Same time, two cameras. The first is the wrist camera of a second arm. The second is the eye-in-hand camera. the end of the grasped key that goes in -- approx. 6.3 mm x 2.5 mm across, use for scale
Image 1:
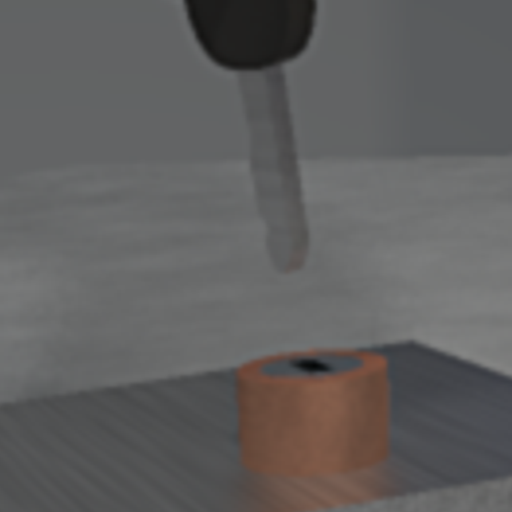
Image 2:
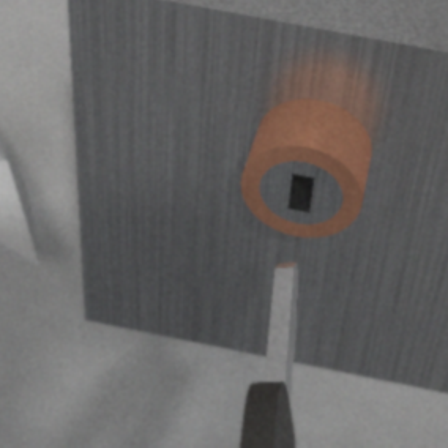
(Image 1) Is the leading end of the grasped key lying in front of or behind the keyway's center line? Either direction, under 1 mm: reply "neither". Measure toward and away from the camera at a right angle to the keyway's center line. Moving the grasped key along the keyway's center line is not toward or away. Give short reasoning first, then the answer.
Image 1: leading end at (289, 270), keyway at (311, 366)
Image 2: leading end at (288, 267), keyway at (301, 193)
Let g be the gap along the axis, d the offset away from image 1's camera, and s the offset to the right in image 1
s ≈ -2.0 mm
In image 1 it looks 11.2 mm out along the axis: 0.98 g + 0.21 d = 11.2
In image 2 it looks 10.3 mm out along the axis: 0.7 g + 0.69 d - 0.2 s = 10.3
Solving: g = 10.7 mm, d = 3.5 mm
=> Behind
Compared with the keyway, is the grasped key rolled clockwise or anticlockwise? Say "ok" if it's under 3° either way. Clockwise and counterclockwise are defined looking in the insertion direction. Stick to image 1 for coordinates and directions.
Anticlockwise
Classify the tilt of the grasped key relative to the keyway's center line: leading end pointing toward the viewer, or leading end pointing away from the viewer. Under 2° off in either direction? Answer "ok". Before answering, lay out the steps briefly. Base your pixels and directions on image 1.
If it were straight, the grasped key would be seen about 81° from end-on
It's seen about 77° from end-on
Its back end leans 81 - 77 = 4° toward the viewer, so its leading end points away from the viewer
=> Away
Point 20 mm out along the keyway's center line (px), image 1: (304, 191)
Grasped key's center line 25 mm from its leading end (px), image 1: (255, 48)
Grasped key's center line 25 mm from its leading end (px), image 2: (275, 425)
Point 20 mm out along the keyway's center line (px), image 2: (272, 298)
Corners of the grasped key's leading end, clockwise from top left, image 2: (278, 263), (296, 262), (298, 272), (279, 272)
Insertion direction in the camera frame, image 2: [0.15, -0.57, 0.81]
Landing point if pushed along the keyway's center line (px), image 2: (302, 213)
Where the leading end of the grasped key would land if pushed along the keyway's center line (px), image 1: (293, 361)
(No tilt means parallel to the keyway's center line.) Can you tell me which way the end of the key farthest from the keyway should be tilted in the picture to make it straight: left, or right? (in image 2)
Left
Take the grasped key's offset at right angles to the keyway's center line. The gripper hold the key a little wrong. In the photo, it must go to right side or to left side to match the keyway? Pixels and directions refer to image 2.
Left side
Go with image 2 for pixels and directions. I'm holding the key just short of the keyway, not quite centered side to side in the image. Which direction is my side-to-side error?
Rightward.
